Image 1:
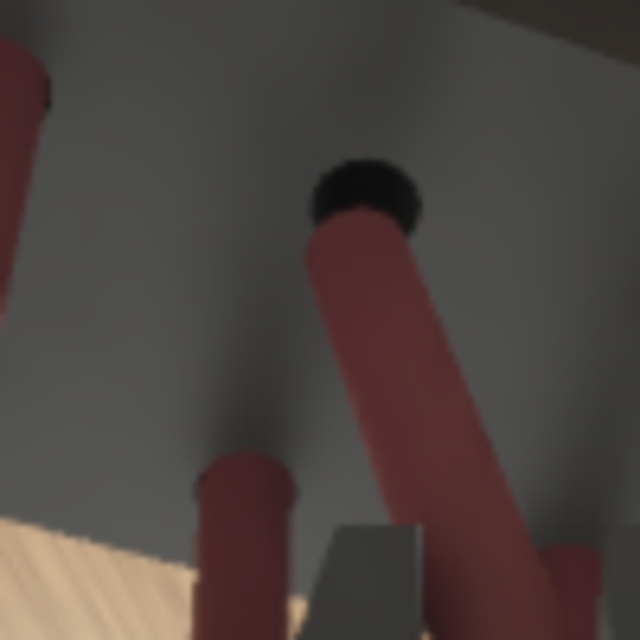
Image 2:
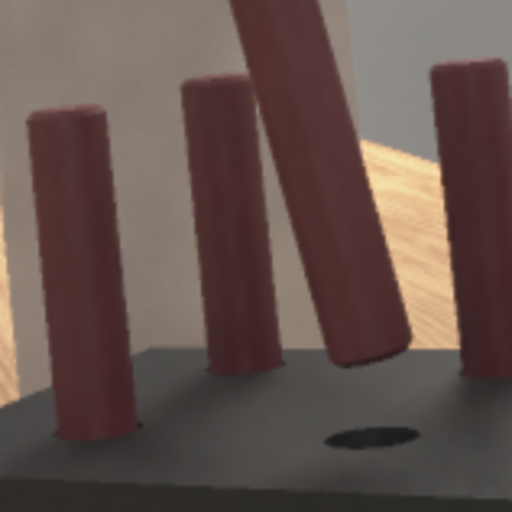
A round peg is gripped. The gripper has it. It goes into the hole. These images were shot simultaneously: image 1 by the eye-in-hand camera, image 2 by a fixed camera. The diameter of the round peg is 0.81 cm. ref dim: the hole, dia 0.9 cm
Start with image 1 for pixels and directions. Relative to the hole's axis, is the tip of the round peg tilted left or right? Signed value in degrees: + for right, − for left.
-10

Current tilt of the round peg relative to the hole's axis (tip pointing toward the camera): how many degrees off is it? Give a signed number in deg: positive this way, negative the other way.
-2
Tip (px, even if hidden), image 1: (354, 252)
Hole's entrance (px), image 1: (365, 207)
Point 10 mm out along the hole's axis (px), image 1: (368, 272)
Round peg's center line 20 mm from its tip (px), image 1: (405, 387)
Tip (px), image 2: (373, 356)
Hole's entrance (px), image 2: (372, 437)
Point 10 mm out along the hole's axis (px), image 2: (360, 328)
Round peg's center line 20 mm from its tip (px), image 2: (313, 144)
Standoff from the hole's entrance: 7 mm
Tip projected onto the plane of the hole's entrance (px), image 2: (382, 438)
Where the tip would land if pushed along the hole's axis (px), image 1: (353, 204)

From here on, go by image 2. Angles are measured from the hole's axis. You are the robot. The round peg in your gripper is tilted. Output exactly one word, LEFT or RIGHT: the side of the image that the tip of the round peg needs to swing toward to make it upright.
LEFT

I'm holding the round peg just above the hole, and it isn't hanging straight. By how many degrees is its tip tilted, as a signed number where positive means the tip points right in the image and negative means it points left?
10°
